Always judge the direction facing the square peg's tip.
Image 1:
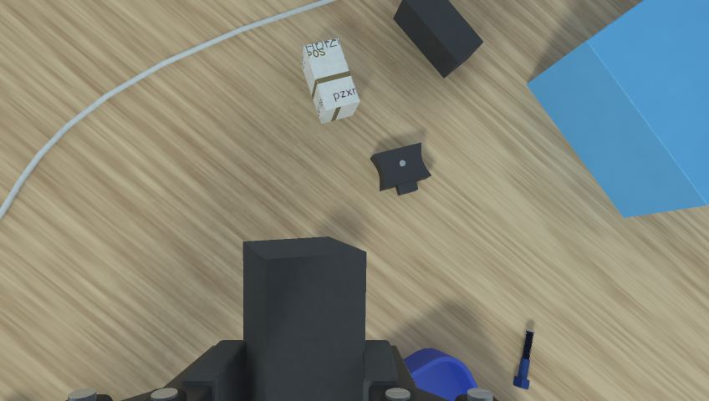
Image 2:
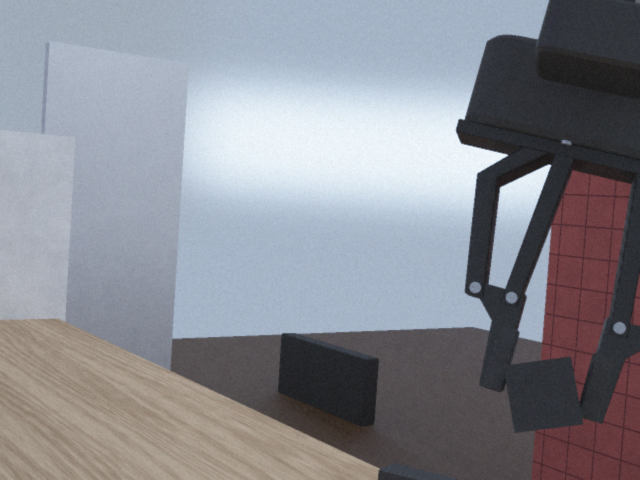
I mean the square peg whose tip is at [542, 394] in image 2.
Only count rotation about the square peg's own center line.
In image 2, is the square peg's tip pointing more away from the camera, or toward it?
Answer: toward
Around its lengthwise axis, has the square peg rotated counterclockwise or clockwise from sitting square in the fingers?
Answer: counterclockwise
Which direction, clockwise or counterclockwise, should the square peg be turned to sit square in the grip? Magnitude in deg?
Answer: clockwise, 25°
